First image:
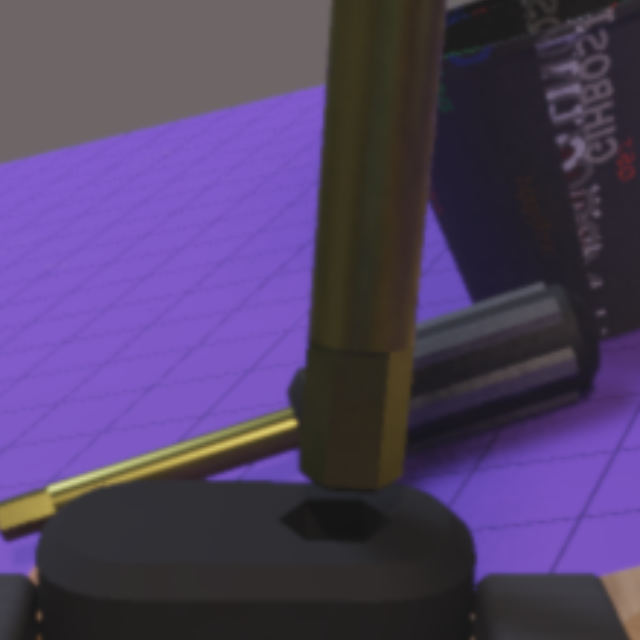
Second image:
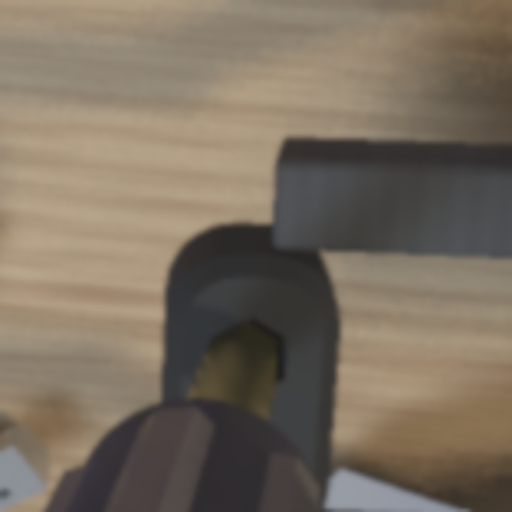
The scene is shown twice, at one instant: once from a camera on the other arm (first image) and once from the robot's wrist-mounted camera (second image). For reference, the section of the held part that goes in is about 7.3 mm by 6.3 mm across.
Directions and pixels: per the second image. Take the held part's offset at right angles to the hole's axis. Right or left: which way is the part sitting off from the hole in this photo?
left

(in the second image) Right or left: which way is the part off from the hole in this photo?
It's off to the left.

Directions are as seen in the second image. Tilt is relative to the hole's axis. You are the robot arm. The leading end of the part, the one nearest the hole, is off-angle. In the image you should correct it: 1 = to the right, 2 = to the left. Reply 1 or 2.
2

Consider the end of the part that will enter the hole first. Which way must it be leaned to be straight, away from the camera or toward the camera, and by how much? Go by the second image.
Toward the camera, 4°

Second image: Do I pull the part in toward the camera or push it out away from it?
Push it out away from the camera, 1.1 mm.

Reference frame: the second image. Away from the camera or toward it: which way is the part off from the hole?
toward

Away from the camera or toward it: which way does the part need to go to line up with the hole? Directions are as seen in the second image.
away
